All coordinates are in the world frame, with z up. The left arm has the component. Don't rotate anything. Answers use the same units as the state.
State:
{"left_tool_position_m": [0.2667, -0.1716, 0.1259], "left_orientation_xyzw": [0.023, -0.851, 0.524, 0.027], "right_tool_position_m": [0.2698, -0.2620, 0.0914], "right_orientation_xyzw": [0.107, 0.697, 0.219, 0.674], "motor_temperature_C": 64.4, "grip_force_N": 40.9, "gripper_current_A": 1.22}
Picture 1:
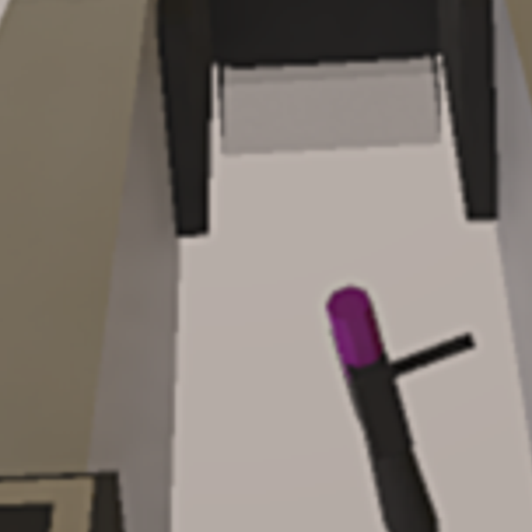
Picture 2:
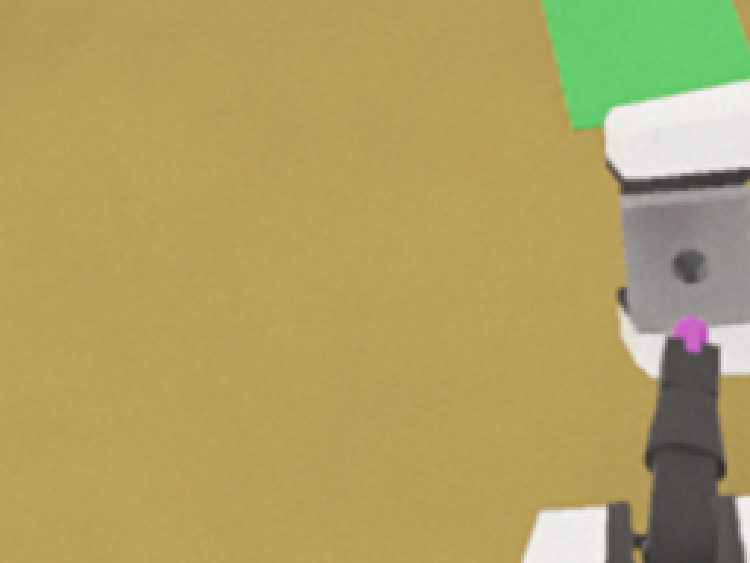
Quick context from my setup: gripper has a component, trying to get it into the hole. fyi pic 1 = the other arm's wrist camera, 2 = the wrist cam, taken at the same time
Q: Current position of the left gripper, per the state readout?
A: [0.2667, -0.1716, 0.1259]
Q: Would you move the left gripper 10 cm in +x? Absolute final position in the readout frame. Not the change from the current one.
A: [0.3667, -0.1716, 0.1259]
